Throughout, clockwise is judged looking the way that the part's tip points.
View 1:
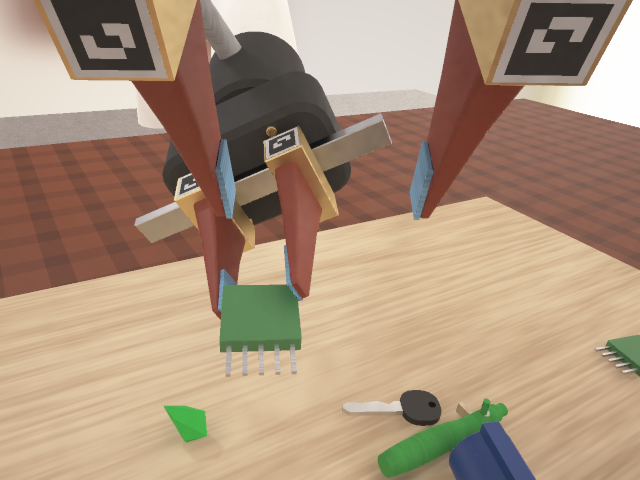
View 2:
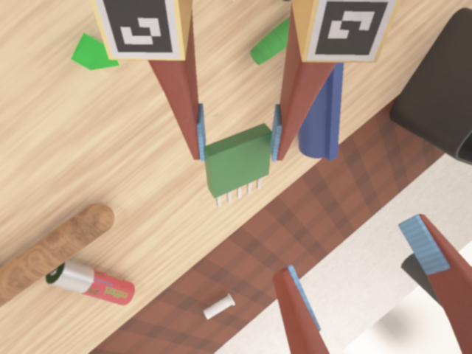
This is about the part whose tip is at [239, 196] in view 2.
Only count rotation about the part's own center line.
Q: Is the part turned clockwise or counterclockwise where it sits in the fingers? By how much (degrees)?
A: counterclockwise, 28°
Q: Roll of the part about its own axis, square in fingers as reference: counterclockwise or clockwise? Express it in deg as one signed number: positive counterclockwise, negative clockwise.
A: +28
